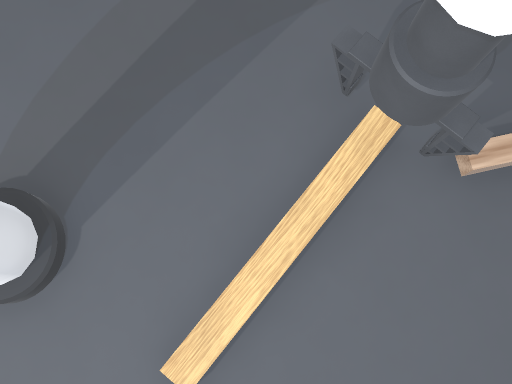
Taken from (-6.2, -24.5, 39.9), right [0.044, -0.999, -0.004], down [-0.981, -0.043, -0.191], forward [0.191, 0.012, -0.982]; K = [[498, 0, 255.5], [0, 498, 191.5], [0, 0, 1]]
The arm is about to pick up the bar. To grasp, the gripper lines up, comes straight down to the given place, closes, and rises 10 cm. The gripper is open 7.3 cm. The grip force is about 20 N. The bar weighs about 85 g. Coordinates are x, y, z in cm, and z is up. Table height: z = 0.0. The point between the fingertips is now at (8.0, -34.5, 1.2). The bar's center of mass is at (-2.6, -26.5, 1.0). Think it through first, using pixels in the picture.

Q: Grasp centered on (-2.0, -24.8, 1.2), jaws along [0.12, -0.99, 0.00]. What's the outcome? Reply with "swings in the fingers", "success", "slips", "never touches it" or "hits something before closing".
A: Open fingertips: (218, 237) and (311, 230)
Their height above the table: 1.2 cm
Way in: a finger hits the bar at (312, 219).
Answer: hits something before closing
